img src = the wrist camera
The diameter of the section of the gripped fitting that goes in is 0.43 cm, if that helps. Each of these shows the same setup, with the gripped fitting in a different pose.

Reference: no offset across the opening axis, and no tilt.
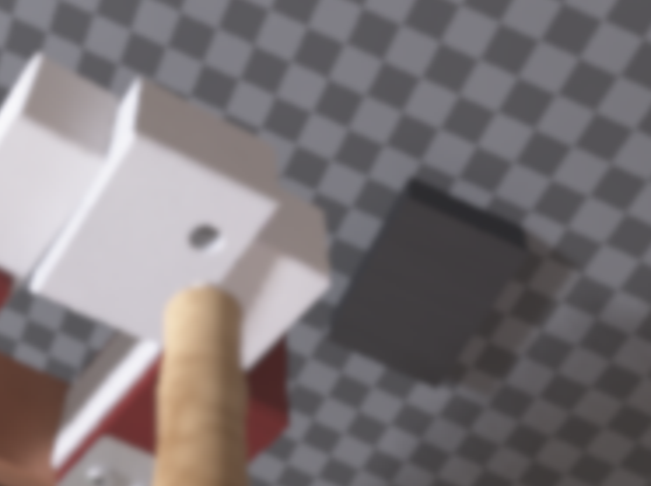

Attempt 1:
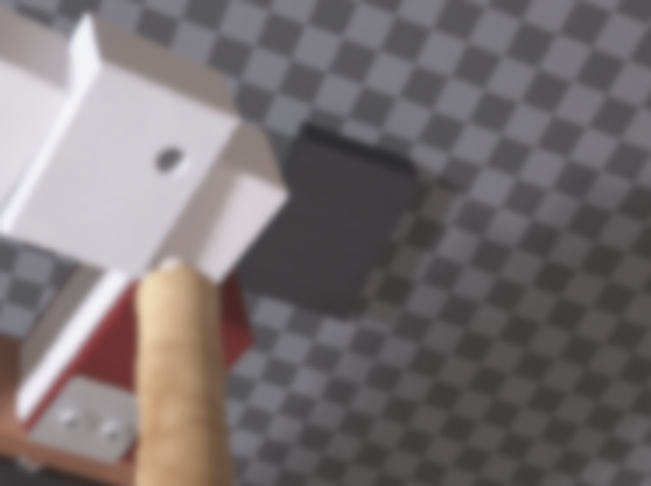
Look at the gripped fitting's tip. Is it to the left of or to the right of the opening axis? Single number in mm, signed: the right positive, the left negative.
-3

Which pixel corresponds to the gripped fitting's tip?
[177, 270]

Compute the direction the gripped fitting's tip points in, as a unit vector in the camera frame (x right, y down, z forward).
[-0.06, -0.60, 0.80]

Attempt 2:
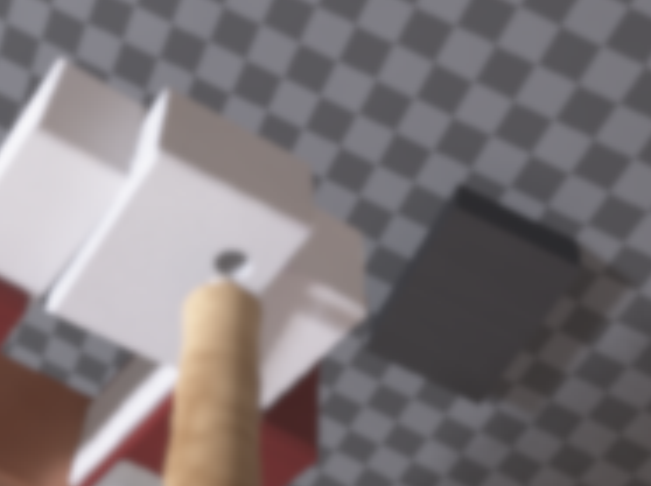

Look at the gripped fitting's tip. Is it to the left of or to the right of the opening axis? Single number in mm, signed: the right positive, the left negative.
-1

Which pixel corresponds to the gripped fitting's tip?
[225, 288]

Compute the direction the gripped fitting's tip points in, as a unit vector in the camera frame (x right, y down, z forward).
[0.04, -0.55, 0.84]

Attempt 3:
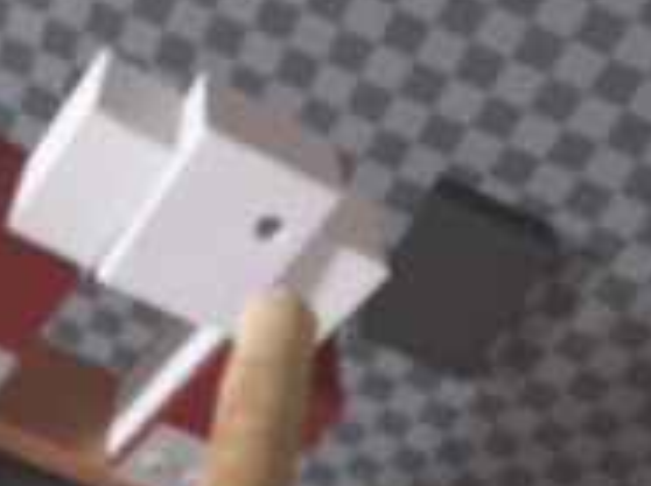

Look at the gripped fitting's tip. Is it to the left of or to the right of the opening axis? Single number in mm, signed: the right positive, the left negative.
1

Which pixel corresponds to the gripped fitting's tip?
[284, 300]

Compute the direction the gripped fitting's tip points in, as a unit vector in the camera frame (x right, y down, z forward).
[0.18, -0.51, 0.84]

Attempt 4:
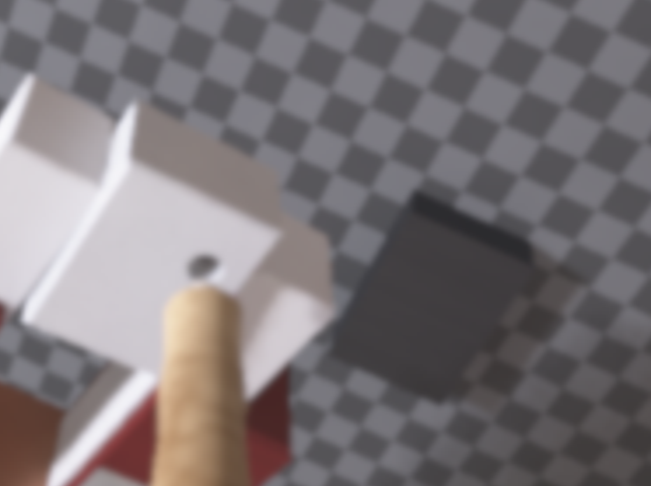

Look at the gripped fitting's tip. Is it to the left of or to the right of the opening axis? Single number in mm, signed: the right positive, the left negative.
0

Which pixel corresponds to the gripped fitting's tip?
[204, 293]

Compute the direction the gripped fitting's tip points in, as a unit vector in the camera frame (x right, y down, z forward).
[0.00, -0.53, 0.85]
